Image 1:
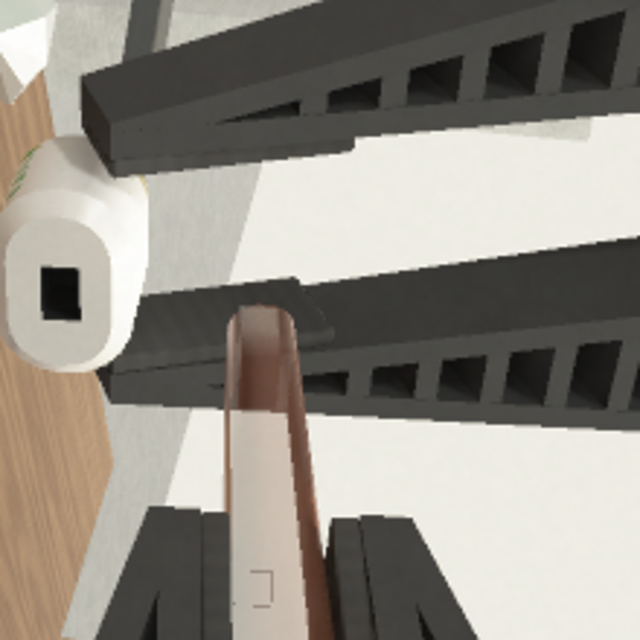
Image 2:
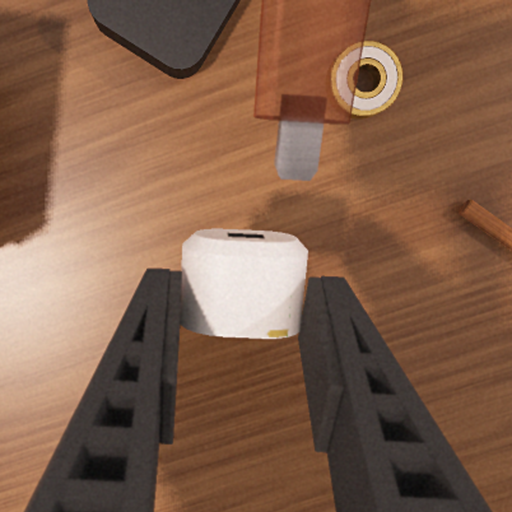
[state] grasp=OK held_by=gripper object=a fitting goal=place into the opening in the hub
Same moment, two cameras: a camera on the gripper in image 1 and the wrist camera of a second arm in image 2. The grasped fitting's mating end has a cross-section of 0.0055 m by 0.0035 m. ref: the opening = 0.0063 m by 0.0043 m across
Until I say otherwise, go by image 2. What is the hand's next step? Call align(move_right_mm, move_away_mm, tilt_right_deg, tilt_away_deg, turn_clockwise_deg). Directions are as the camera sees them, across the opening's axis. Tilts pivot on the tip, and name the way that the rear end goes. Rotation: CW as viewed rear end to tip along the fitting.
align(-6.6, 20.6, -2, 5, 0)
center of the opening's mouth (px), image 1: x=60, y=294
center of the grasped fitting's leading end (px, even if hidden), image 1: x=256, y=326
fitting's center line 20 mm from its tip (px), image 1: x=262, y=436
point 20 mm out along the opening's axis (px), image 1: x=28, y=393
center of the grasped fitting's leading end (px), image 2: x=294, y=178
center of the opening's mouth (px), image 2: x=245, y=235
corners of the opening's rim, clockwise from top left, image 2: x=227, y=232, x=262, y=234, x=265, y=238, x=228, y=237
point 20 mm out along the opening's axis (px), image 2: x=254, y=114
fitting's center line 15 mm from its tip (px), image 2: x=308, y=62
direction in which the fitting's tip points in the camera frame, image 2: [-0.06, 0.93, 0.37]
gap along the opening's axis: 12.0 mm
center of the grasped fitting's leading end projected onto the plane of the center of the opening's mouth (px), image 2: x=286, y=263
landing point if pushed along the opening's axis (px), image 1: x=263, y=268
